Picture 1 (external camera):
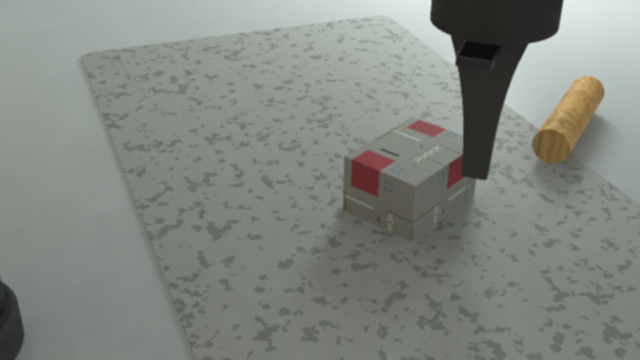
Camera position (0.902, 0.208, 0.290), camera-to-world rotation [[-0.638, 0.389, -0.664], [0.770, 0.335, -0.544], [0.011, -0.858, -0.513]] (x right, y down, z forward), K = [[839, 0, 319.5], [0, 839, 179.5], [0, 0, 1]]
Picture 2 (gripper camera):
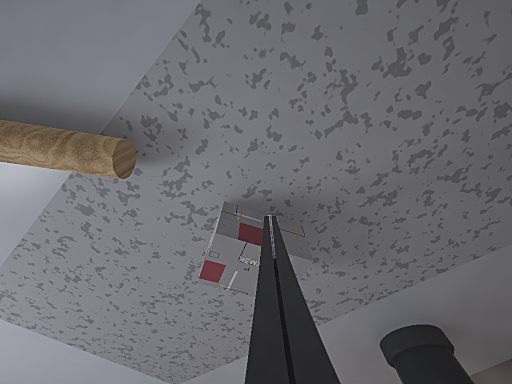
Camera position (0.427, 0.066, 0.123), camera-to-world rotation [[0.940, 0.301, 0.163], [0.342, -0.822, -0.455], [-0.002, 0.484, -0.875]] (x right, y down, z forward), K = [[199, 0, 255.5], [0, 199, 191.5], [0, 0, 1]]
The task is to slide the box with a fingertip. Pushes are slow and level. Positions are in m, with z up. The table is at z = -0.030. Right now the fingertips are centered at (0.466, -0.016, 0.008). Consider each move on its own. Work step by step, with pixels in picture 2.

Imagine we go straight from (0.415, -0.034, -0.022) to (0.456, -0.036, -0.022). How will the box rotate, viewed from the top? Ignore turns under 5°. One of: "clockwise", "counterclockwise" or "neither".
Center of mass: (253, 252)
Path: (204, 201) to (248, 216)
Looking along the push, its line passes 0.027 m left of the center of mass.
Pushing on the left turns it clockwise.
Answer: clockwise

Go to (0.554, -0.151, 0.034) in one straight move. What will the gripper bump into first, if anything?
Path of the gripper's tip: (269, 224) to (302, 366)
Height above the table: 0.038 m to 0.064 m
After 0.010 m, a finger hits the box at (266, 248).
Answer: The box

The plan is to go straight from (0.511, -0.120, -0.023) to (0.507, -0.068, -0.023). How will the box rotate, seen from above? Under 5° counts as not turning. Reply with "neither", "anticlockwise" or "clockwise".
Center of mass: (253, 252)
Path: (269, 286) to (286, 254)
Looking along the push, its line passes 0.037 m right of the center of mass.
Pushing on the right turns it counterclockwise.
Answer: anticlockwise

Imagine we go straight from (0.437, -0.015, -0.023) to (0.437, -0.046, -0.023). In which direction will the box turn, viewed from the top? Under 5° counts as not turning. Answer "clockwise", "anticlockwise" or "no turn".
Center of mass: (253, 252)
Path: (235, 190) to (225, 218)
Looking along the push, its line passes 0.034 m right of the center of mass.
Pushing on the right turns it counterclockwise.
Answer: anticlockwise

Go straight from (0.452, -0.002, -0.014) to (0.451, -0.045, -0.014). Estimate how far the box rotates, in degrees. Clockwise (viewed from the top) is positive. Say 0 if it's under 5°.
Center of mass: (253, 252)
Path: (257, 187) to (239, 227)
Looking along the push, its line passes 0.019 m right of the center of mass.
Pushing on the right turns it counterclockwise.
Answer: -19

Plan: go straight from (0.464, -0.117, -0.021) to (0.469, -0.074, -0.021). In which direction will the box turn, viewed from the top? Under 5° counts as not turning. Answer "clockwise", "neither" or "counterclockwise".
Center of mass: (253, 252)
Path: (231, 276) to (248, 250)
The line of the push goes through the center of mass.
That leaves almost no lever to turn it.
Answer: neither

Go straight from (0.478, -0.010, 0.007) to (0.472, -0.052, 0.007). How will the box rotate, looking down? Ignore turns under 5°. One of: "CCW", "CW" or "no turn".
Center of mass: (253, 252)
Path: (286, 221) to (258, 258)
The line of the push goes through the center of mass.
That leaves almost no lever to turn it.
Answer: no turn

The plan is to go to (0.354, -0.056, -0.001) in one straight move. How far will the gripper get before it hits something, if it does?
Path of the gripper's tip: (269, 224) to (112, 215)
Height above the table: 0.038 m to 0.029 m
After 0.022 m, a finger hits the box at (232, 238).
Answer: About 0.022 m
